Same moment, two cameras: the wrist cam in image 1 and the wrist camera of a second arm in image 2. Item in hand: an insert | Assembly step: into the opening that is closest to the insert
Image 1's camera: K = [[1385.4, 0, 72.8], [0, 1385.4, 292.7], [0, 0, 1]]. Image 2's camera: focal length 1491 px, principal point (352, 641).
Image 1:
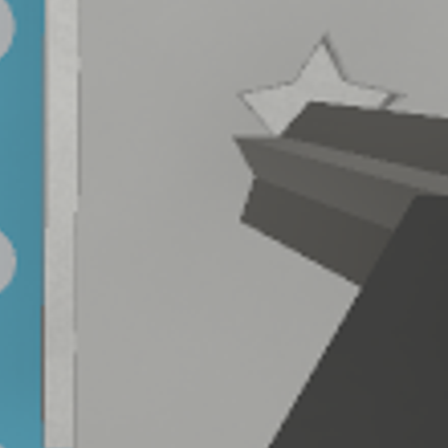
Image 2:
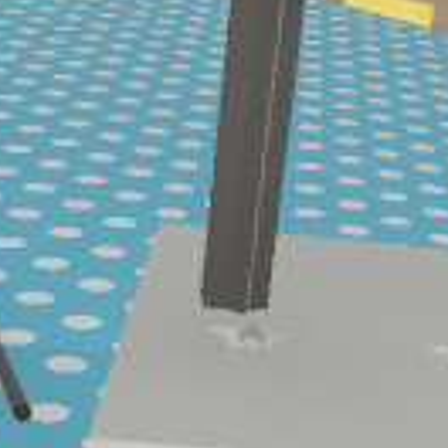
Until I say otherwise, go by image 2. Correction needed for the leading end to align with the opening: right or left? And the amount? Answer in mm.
right, 4 mm
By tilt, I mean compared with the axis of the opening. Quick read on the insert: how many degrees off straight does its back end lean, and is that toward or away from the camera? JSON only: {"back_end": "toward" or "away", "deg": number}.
{"back_end": "away", "deg": 6}
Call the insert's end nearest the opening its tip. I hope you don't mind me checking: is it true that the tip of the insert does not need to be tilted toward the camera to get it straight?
Yes
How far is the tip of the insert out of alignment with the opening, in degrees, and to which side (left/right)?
3 degrees, left
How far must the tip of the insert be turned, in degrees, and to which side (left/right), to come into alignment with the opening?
3 degrees, right
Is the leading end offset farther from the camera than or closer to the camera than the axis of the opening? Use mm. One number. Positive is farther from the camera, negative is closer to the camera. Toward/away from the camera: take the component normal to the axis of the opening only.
-3
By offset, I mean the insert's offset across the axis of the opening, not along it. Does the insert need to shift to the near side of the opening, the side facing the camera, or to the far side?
far
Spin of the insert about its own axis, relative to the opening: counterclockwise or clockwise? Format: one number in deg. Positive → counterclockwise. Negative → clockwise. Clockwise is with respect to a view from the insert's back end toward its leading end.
-11
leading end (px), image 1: (293, 172)
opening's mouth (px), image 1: (320, 121)
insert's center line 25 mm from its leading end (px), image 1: (390, 204)
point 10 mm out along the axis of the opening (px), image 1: (347, 141)
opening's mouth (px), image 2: (250, 337)
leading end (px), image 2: (230, 305)
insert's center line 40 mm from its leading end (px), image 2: (259, 47)
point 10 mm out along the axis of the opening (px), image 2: (254, 279)
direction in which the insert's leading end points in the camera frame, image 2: [-0.15, 0.89, 0.43]
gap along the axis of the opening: 6 mm
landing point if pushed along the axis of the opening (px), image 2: (228, 342)
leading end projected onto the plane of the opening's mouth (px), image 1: (278, 157)
